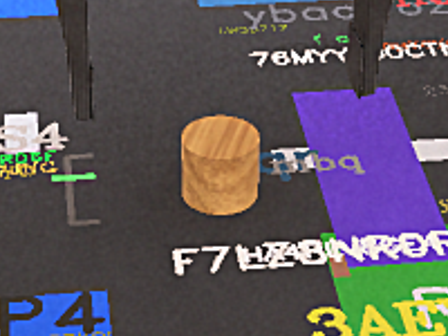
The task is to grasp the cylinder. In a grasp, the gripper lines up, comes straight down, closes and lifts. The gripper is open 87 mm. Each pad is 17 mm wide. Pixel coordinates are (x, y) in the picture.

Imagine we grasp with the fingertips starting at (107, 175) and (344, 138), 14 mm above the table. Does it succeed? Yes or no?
Yes
